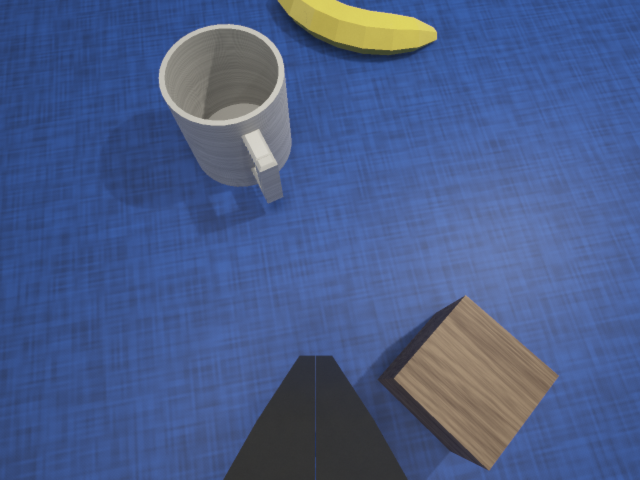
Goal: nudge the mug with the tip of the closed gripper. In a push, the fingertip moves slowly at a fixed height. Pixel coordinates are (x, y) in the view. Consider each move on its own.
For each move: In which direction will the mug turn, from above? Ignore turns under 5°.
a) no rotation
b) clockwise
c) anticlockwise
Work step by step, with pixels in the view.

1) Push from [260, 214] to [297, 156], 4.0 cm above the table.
Center of mass: [238, 124]
Looking along the push, its line passes 5.2 cm right of the center of mass.
Pushing on the right turns it counterclockwise.
Answer: c

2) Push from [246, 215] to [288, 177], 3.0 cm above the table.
Center of mass: [238, 124]
Looking along the push, its line passes 5.5 cm right of the center of mass.
Pushing on the right turns it counterclockwise.
Answer: c
